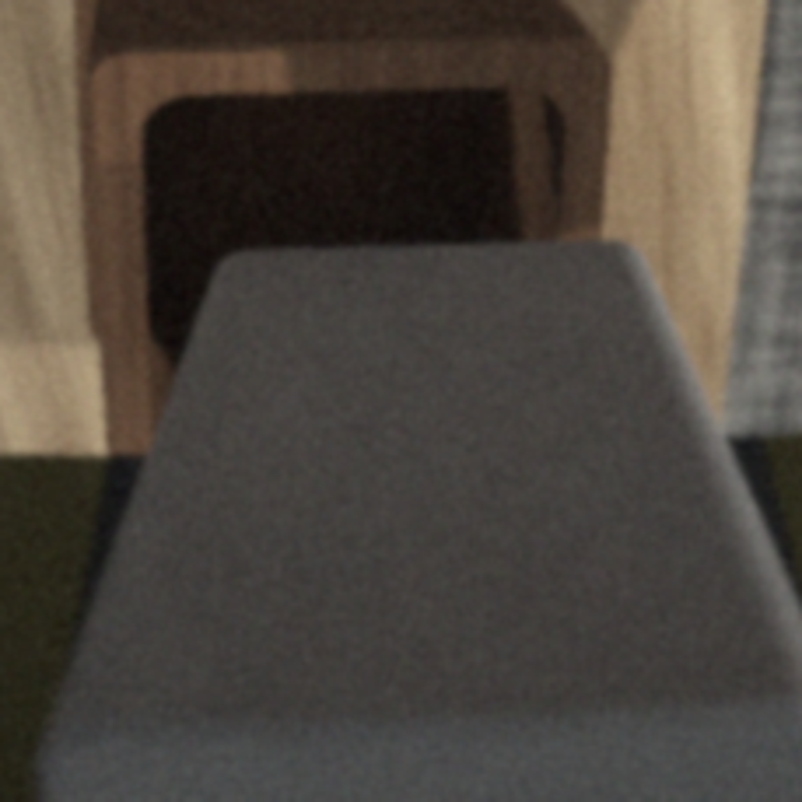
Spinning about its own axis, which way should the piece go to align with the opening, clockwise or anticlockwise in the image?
It should go clockwise.

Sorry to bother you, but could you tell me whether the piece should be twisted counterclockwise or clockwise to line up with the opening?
Clockwise

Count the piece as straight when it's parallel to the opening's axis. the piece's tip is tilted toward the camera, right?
no

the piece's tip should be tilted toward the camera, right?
yes

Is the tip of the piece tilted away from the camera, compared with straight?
Yes

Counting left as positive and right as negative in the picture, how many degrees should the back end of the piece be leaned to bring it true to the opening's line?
-6.6°

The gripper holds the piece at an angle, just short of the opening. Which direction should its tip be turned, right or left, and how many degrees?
Left, 6.6 degrees

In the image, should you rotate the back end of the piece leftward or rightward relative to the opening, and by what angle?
Rightward, 6.6°

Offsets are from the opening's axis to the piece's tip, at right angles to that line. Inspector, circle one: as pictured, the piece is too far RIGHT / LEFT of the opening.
Right

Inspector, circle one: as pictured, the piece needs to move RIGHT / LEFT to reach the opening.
Left

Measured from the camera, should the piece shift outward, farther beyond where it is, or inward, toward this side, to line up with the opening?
Inward

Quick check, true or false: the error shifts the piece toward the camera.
False
